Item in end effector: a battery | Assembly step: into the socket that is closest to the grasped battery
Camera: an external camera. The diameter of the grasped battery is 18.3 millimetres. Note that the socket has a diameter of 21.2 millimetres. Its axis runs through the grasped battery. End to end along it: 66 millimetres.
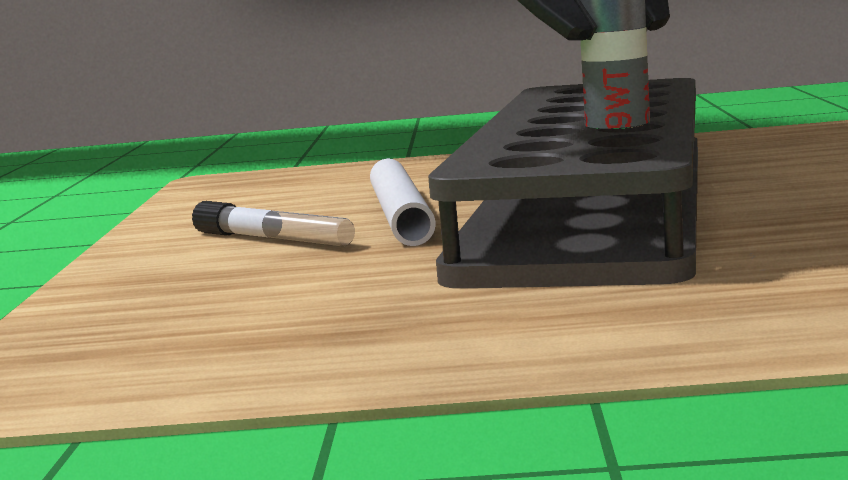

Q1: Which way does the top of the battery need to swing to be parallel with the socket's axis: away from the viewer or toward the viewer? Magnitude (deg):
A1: 0°

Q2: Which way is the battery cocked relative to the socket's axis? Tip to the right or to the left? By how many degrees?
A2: 0°

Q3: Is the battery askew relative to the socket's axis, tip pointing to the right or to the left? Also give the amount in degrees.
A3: 0°

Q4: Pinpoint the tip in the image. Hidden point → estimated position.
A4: [617, 124]

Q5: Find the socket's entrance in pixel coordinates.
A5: [619, 156]

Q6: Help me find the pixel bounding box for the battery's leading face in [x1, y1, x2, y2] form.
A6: [585, 119, 650, 129]

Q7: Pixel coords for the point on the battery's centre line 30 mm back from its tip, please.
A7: [612, 17]

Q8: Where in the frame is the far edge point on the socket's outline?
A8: [618, 149]

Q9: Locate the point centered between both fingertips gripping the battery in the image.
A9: [621, 29]

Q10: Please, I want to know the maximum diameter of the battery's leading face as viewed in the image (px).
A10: 65 px

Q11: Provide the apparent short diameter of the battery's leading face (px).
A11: 10 px

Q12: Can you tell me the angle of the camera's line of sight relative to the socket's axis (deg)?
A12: 80°

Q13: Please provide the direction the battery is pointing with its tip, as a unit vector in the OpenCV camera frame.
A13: [0.09, 0.97, 0.24]

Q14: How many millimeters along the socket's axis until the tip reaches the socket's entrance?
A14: 9.2 mm

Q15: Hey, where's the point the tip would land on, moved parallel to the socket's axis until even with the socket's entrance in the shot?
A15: [619, 156]
